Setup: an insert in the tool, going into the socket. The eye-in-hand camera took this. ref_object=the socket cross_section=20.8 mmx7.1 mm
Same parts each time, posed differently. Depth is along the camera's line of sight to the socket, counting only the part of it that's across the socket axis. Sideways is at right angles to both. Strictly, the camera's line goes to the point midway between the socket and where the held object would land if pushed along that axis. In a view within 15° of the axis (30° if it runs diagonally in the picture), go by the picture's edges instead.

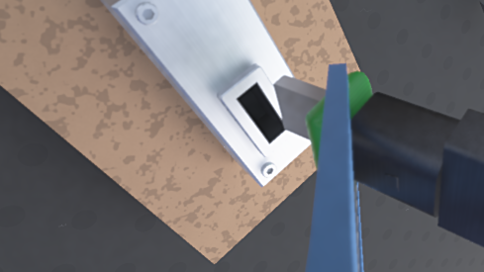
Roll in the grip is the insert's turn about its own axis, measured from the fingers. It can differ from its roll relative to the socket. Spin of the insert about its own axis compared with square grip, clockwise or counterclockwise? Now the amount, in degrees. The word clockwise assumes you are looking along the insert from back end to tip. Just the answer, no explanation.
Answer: 1° counterclockwise
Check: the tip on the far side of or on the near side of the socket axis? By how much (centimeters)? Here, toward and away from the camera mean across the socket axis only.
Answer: 0.4 cm to the near side
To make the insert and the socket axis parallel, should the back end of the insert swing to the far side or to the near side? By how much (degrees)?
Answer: 15° to the near side
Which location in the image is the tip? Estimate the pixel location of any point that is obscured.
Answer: [283, 102]
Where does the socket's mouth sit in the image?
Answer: [263, 114]
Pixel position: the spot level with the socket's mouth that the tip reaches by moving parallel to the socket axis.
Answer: [266, 91]

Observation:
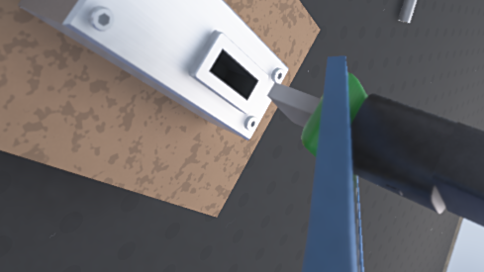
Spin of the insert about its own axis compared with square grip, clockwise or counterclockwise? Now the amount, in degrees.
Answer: 25° counterclockwise
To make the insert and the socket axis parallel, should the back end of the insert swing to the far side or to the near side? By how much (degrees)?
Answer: 0°
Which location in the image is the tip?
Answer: [283, 102]
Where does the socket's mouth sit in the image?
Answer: [235, 76]
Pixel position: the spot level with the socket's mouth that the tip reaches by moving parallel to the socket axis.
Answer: [233, 82]

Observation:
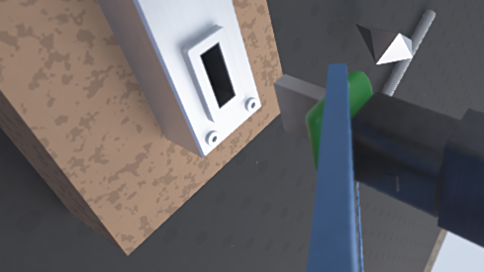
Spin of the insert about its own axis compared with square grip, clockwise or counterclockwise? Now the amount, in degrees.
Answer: 0°
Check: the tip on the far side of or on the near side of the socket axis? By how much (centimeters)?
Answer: 0.0 cm
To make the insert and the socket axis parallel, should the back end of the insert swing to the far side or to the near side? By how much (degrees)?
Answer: 0°
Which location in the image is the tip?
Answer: [283, 102]
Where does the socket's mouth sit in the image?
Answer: [219, 76]
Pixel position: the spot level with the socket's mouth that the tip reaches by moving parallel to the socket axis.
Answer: [219, 76]

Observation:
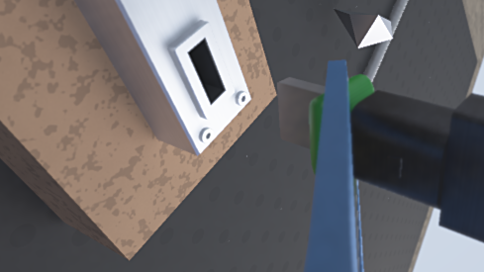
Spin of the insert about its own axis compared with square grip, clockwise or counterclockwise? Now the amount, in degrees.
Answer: 17° clockwise
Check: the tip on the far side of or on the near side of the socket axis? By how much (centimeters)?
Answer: 0.2 cm to the far side
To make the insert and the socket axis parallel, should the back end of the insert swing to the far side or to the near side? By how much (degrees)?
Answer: 5° to the far side
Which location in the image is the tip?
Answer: [283, 108]
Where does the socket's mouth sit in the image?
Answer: [208, 72]
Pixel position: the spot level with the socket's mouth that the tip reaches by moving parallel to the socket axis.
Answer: [209, 84]

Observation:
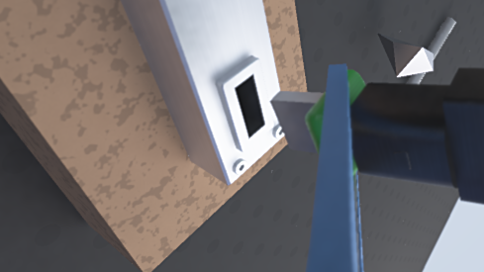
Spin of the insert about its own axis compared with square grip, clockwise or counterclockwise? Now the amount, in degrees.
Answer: 3° clockwise
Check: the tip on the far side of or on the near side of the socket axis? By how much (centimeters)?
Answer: 0.1 cm to the near side
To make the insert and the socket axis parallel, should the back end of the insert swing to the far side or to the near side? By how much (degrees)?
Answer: 7° to the far side
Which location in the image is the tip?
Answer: [283, 120]
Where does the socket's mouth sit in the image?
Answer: [251, 107]
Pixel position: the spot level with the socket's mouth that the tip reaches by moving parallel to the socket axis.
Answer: [249, 103]

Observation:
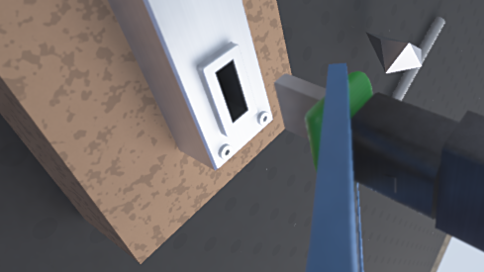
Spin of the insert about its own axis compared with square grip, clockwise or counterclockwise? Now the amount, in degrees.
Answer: 0°
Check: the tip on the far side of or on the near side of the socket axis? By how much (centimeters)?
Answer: 0.5 cm to the near side
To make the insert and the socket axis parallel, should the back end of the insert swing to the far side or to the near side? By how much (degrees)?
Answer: 0°
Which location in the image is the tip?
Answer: [284, 101]
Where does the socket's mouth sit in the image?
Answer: [232, 92]
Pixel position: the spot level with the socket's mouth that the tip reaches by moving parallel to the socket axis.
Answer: [228, 78]

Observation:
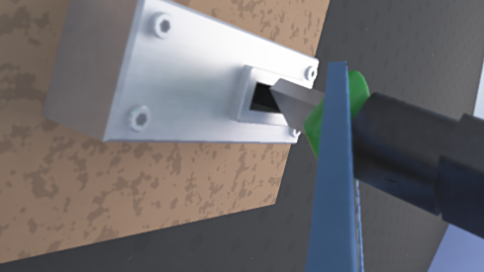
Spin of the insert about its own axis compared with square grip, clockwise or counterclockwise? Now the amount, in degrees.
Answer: 11° counterclockwise
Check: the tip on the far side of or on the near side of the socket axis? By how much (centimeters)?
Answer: 0.1 cm to the far side
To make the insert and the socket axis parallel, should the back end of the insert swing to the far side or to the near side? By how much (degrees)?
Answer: 4° to the far side
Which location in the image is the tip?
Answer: [283, 102]
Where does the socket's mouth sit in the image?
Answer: [274, 99]
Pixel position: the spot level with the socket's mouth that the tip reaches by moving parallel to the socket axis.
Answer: [275, 100]

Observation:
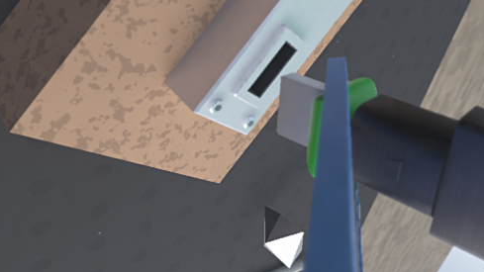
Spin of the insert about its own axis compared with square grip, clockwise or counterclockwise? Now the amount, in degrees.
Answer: 22° clockwise
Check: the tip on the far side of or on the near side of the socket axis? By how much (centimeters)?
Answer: 1.6 cm to the near side
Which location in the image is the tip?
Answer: [283, 102]
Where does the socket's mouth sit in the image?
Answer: [272, 70]
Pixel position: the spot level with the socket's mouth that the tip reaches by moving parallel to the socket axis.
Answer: [236, 62]
